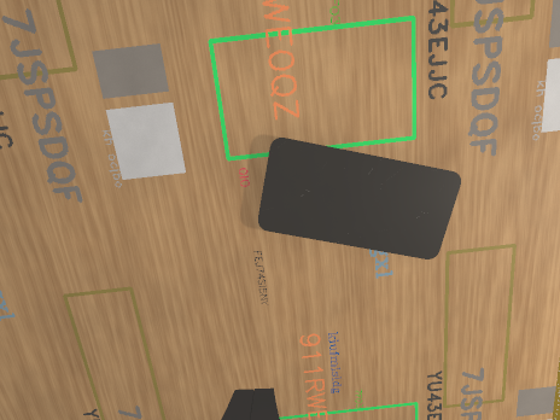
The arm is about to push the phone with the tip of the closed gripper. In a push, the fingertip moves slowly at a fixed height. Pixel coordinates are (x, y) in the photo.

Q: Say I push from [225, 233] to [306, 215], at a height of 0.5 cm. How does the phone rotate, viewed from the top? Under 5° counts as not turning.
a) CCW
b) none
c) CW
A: b
